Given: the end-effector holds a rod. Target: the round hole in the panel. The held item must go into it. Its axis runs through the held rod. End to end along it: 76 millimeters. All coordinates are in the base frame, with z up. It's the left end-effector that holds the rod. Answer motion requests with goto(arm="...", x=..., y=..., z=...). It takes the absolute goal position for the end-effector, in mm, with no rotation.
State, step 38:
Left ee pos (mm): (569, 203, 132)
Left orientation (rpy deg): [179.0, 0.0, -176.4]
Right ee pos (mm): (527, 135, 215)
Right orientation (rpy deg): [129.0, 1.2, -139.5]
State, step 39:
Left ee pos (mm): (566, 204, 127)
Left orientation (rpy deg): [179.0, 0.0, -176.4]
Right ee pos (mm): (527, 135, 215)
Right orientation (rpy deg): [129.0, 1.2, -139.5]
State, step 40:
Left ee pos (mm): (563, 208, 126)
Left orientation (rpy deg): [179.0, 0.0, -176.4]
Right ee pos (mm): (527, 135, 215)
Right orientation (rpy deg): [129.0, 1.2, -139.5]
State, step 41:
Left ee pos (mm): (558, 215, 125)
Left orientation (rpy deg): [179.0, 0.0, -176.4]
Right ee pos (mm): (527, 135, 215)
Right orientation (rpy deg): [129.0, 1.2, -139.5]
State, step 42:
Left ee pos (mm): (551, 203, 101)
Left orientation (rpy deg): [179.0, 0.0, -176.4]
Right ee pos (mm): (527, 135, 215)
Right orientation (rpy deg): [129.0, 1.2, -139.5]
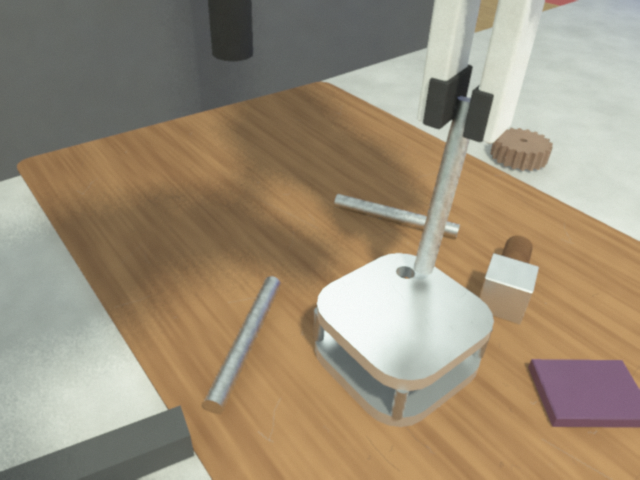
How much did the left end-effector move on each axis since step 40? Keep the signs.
(-12, -5, -25)
